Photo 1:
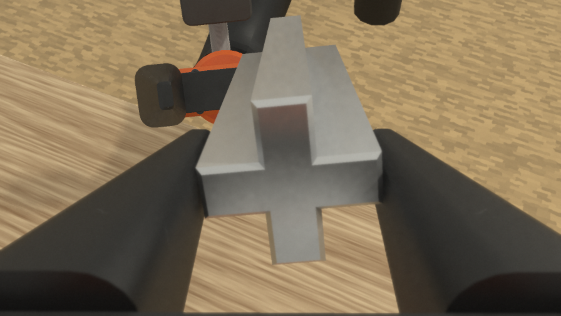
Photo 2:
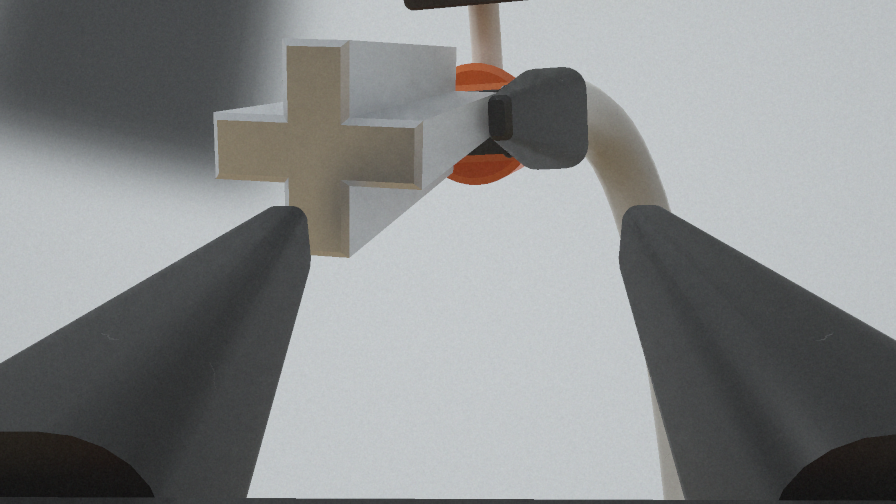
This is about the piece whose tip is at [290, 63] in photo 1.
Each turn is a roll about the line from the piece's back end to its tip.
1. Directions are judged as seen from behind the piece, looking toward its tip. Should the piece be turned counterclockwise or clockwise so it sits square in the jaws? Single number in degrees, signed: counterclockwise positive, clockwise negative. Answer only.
-5
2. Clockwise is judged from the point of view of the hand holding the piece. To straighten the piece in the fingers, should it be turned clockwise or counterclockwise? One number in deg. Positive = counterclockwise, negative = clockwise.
-5
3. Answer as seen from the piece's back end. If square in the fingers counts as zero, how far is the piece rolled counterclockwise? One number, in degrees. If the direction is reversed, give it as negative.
5
